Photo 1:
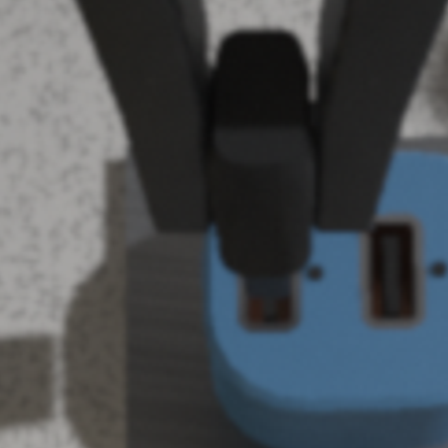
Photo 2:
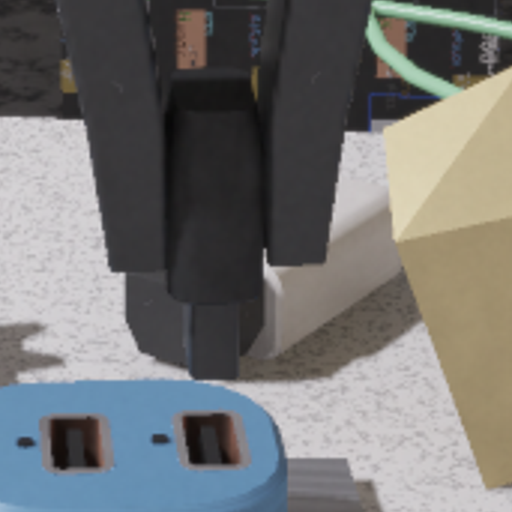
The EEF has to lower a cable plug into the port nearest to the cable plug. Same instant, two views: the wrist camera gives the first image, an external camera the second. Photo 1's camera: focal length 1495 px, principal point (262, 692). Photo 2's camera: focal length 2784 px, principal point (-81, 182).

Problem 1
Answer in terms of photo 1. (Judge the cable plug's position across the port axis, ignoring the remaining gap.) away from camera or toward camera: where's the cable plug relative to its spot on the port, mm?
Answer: toward camera, 1 mm
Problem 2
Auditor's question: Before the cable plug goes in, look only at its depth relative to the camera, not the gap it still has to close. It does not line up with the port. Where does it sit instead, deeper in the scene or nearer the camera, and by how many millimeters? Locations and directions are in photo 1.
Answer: Nearer the camera, 1 mm
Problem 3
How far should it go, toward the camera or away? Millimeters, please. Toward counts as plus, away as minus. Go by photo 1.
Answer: -1 mm
